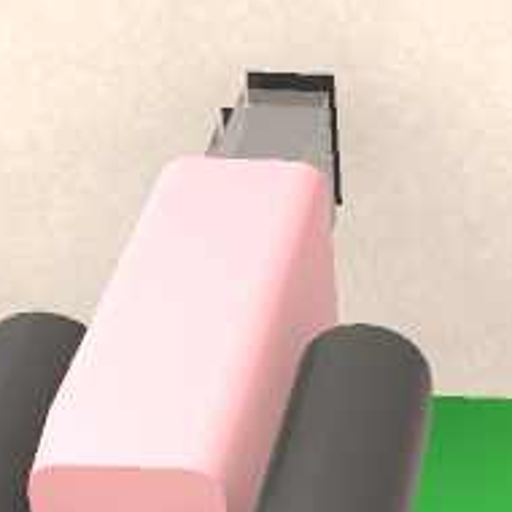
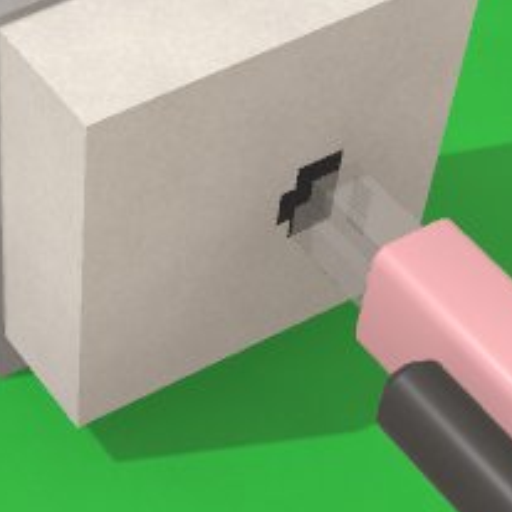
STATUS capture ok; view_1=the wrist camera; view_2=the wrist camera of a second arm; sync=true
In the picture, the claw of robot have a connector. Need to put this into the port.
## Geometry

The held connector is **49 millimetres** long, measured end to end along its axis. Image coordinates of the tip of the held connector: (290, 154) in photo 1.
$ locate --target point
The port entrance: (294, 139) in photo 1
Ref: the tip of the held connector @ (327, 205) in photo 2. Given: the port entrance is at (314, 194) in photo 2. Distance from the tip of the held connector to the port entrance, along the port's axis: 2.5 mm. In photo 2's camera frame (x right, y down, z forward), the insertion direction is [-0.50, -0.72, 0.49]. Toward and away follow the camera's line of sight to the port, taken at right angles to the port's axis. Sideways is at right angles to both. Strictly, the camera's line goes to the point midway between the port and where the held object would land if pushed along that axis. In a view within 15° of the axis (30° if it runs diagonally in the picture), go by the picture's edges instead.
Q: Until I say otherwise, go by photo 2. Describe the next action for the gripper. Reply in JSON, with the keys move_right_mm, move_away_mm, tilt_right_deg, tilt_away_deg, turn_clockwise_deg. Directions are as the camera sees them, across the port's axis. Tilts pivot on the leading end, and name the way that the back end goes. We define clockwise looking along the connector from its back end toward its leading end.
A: {"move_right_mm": -0.1, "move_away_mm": 0.0, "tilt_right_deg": 0, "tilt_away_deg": 0, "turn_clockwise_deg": 0}
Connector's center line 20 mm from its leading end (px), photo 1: (239, 294)
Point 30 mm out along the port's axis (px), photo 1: (213, 357)
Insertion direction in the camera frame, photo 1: [0.00, -0.52, 0.85]
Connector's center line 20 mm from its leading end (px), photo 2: (425, 303)
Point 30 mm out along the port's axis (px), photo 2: (463, 344)
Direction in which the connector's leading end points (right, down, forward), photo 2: [-0.50, -0.72, 0.49]
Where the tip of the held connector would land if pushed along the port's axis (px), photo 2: (315, 193)
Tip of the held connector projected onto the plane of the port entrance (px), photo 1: (296, 138)
